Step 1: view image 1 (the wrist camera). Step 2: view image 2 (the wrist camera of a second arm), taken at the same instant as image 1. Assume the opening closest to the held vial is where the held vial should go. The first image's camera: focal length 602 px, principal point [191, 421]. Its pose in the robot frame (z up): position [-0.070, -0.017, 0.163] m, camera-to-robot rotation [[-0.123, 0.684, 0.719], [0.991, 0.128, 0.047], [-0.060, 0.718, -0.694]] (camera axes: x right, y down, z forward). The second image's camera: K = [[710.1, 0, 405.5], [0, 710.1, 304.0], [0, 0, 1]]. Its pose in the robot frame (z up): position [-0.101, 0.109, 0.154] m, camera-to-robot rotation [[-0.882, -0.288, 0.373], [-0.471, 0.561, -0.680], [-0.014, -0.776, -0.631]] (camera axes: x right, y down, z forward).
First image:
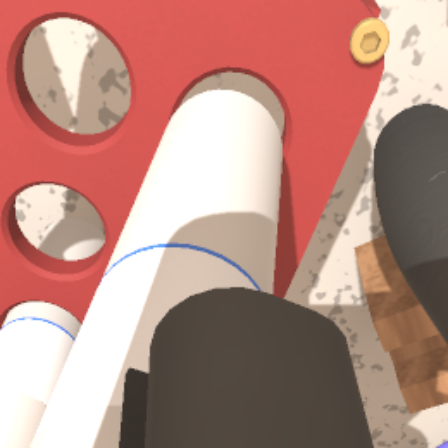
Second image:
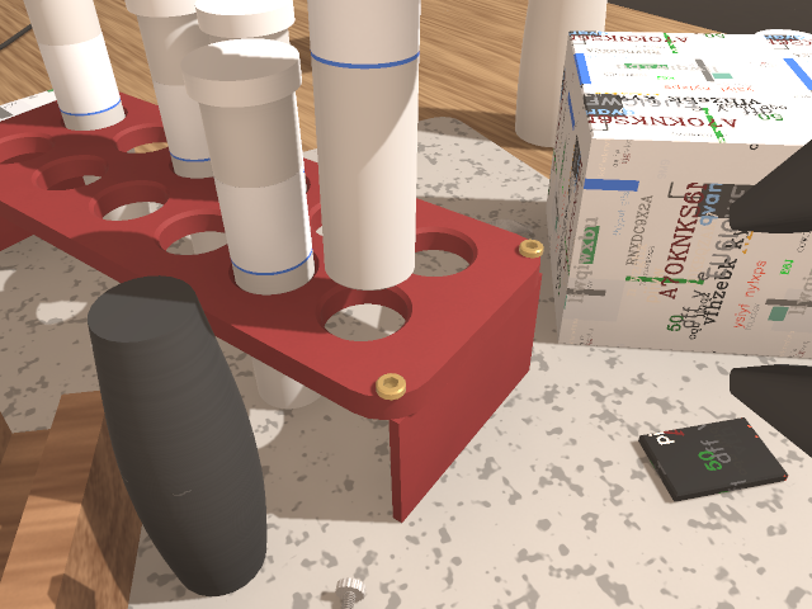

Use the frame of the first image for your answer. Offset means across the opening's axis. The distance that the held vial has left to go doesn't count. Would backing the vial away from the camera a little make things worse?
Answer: No
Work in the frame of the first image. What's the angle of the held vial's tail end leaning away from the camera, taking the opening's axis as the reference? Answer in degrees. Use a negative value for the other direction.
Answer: 0.2
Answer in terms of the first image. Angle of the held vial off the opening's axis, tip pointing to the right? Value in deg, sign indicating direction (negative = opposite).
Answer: 4.3
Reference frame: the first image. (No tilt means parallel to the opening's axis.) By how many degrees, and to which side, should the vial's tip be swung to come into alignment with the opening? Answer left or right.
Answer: 4.3 degrees, left
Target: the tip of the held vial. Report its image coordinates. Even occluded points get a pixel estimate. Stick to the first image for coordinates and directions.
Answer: [222, 153]
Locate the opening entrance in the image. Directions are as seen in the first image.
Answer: [229, 136]
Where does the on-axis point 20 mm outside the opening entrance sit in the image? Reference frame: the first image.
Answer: [227, 180]
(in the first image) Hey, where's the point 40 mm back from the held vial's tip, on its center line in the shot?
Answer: [194, 269]
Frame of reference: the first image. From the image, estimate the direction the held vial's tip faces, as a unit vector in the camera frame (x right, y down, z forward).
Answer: [0.13, -0.71, 0.69]
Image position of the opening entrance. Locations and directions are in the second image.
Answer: [363, 308]
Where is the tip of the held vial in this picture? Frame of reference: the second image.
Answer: [369, 268]
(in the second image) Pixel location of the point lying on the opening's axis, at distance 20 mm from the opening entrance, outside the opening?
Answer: [359, 245]
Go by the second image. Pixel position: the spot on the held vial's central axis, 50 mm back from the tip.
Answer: [365, 65]
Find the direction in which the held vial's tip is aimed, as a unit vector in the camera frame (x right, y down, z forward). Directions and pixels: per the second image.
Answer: [-0.01, 0.82, 0.57]
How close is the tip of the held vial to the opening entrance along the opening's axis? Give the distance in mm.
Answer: 12.7 mm
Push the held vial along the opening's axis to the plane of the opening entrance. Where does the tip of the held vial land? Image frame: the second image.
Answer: [372, 307]
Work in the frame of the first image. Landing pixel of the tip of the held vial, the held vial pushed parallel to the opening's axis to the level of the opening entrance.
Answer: [223, 127]
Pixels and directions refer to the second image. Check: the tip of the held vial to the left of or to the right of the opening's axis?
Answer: right
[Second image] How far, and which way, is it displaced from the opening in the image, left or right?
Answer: 2.1 mm right
